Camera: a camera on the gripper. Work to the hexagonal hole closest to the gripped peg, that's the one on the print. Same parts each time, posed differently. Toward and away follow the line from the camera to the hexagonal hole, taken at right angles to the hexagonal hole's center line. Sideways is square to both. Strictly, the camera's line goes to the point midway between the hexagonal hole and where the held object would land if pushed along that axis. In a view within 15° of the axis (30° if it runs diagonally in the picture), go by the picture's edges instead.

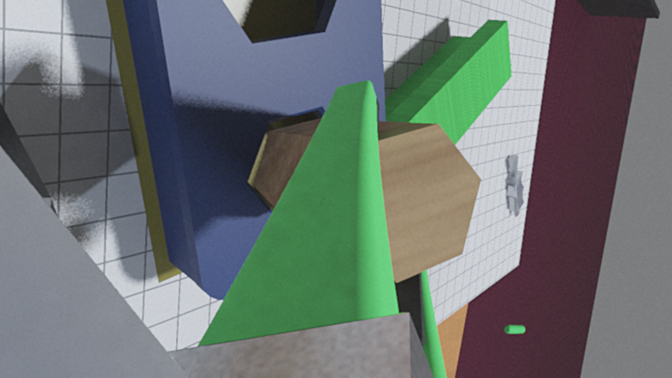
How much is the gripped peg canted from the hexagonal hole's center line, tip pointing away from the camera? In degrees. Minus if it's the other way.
+19.9

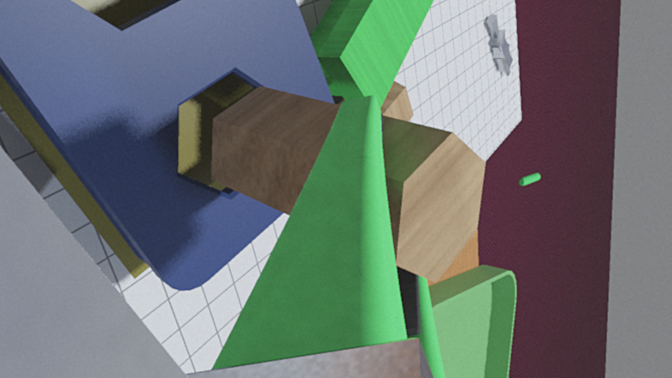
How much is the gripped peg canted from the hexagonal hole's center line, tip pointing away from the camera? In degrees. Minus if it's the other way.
0.0

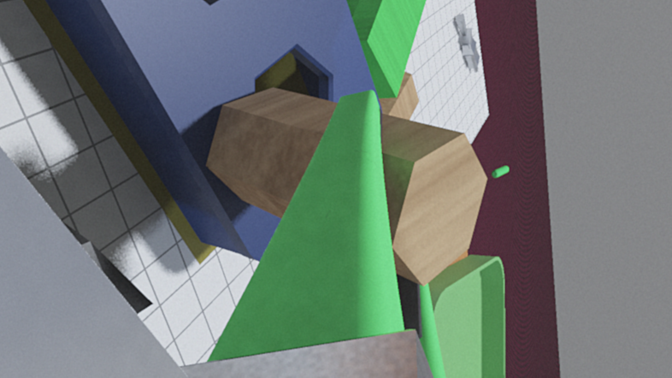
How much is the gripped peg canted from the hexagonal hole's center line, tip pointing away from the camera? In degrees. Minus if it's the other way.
+6.5
